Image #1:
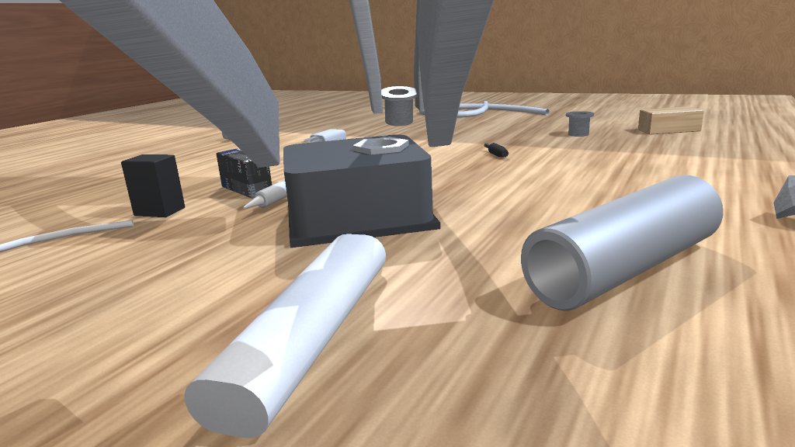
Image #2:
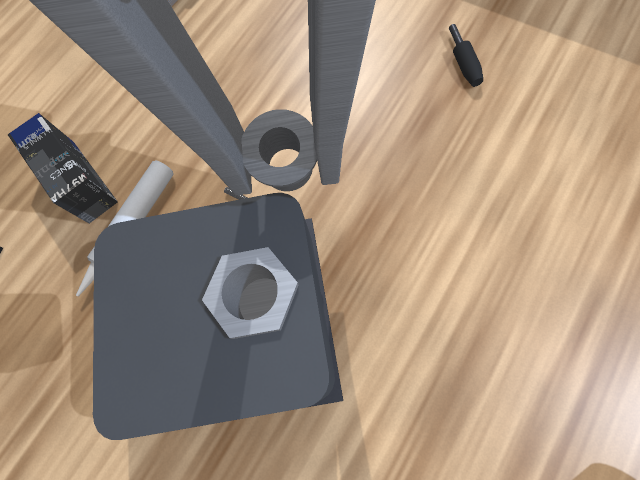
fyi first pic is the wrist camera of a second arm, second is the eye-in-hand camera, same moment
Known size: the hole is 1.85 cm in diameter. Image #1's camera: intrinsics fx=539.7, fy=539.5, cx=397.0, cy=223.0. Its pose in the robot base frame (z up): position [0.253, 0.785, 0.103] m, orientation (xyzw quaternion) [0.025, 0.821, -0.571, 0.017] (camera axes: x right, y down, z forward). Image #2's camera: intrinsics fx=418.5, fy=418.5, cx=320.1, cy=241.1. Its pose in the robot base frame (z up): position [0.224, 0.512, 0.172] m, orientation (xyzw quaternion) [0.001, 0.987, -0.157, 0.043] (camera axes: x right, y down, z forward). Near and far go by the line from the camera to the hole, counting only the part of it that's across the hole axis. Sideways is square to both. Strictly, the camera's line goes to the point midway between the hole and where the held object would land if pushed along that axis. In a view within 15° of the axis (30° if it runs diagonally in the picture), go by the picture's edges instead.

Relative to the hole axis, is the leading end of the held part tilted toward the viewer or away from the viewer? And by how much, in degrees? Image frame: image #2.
Away, 10°
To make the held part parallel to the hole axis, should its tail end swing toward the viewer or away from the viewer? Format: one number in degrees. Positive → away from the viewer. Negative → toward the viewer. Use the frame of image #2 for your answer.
10
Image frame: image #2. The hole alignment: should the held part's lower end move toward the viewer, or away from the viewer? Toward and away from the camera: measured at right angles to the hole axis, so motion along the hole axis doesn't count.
Toward
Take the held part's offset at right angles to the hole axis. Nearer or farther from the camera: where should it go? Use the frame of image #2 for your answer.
nearer
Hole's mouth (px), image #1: (380, 142)
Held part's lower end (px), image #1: (399, 121)
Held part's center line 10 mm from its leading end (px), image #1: (398, 105)
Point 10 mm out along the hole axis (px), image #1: (379, 124)
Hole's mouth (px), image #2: (249, 291)
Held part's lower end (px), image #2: (287, 166)
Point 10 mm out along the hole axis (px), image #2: (241, 284)
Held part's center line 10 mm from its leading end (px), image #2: (283, 156)
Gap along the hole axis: 4 mm
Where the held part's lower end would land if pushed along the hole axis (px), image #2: (289, 172)
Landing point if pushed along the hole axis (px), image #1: (399, 127)
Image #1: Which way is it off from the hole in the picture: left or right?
Right
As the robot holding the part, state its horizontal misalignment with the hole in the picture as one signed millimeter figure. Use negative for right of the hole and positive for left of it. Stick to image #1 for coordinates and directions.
-12 mm
